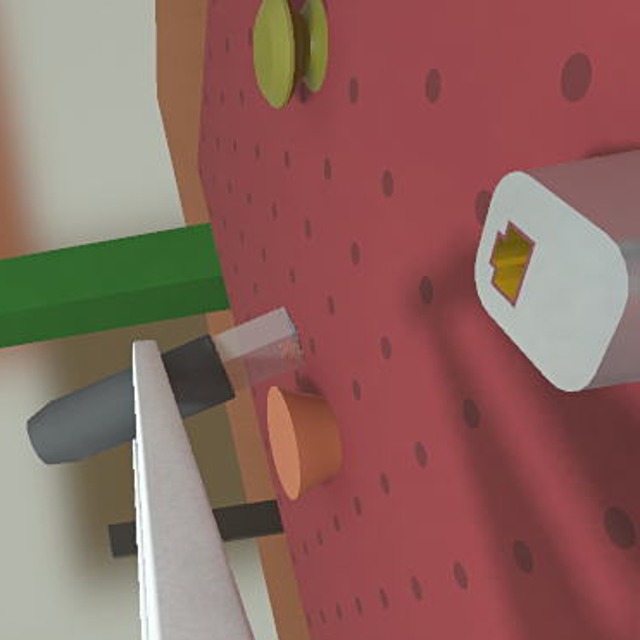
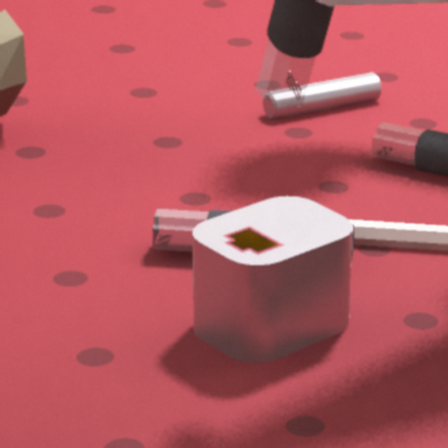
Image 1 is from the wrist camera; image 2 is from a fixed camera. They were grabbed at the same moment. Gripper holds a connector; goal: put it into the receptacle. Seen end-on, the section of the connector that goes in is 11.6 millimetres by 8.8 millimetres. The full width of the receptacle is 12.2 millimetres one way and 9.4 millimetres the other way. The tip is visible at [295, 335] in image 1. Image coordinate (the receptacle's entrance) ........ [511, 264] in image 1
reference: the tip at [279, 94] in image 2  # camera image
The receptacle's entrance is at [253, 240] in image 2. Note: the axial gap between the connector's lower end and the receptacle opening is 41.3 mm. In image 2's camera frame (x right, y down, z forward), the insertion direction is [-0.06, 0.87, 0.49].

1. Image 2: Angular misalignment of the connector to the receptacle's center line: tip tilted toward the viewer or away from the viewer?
away
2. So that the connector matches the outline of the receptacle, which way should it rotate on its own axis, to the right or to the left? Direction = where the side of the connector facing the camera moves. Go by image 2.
right
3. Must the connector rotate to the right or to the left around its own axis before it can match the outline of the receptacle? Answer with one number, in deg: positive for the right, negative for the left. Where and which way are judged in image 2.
14
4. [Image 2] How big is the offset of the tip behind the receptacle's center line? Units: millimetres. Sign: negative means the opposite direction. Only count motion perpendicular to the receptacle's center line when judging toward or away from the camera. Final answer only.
-2.9
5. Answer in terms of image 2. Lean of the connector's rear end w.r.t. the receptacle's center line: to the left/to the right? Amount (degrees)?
12 deg right
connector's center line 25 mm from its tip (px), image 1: [176, 384]
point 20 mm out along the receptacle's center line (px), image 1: [404, 282]
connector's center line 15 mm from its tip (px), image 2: [293, 42]
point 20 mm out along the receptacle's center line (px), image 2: [254, 168]
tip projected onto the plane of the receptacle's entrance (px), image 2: [277, 245]
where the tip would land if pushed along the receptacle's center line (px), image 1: [511, 299]
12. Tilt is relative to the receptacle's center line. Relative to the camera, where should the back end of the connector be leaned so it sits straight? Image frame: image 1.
Toward the camera
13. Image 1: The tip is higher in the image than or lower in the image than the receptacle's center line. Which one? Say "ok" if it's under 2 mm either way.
lower
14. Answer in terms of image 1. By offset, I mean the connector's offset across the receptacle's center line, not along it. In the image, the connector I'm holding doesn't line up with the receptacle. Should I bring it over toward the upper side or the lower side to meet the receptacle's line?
upper
